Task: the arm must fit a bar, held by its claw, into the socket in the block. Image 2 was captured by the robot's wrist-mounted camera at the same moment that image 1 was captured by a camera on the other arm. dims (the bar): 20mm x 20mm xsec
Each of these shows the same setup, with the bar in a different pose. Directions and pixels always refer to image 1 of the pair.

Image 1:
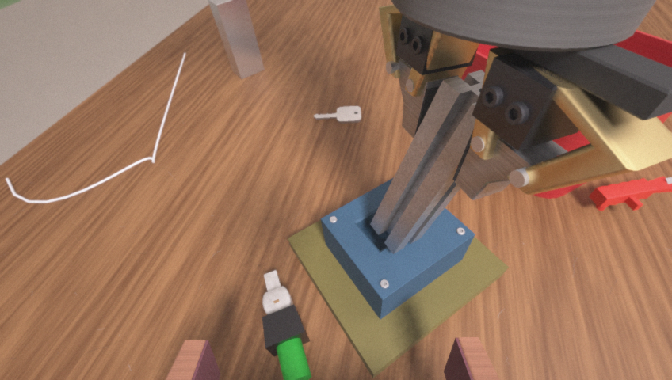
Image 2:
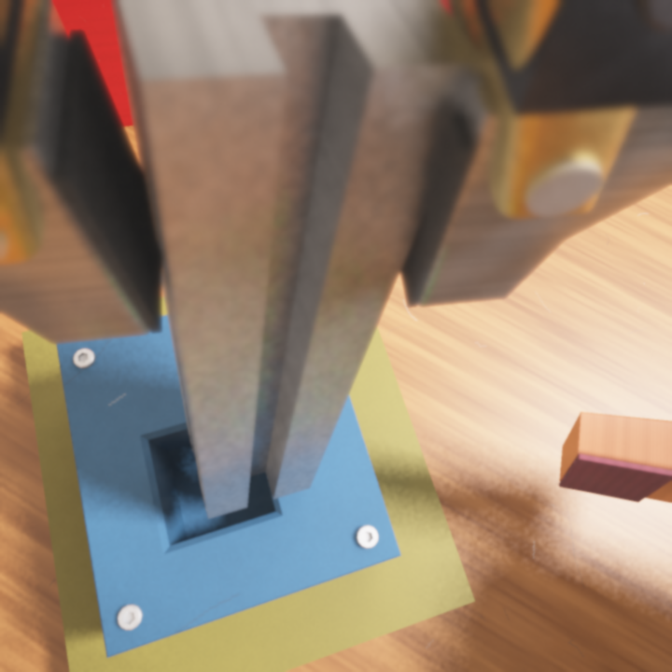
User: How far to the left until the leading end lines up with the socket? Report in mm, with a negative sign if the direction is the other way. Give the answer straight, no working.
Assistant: 6.7
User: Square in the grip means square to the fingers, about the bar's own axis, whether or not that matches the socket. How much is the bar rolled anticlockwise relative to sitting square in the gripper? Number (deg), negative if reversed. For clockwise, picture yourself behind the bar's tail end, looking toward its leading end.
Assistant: 12
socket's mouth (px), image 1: [383, 226]
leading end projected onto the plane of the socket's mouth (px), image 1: [394, 235]
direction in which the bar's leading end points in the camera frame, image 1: [-0.18, 0.61, 0.77]
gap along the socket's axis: 4.7 mm

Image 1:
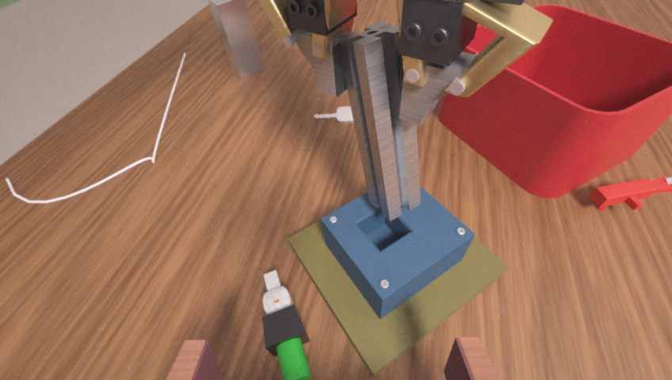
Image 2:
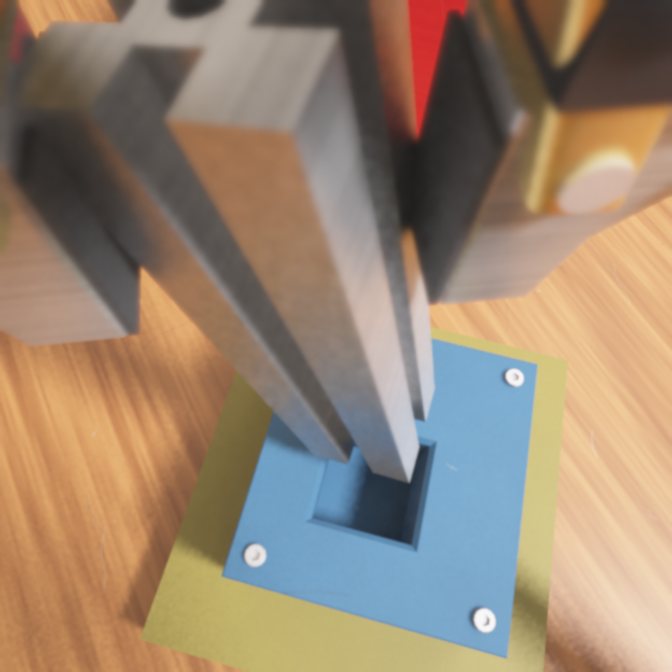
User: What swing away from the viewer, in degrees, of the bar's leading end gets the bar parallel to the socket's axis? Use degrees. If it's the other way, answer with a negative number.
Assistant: 8
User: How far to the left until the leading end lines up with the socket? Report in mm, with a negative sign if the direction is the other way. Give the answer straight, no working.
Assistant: 4.7
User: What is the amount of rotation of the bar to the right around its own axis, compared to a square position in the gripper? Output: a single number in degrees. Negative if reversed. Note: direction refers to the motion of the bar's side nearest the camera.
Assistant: -26
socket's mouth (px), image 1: [383, 226]
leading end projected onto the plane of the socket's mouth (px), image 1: [392, 214]
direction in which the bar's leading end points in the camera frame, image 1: [0.21, 0.75, 0.63]
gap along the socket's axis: 11.6 mm
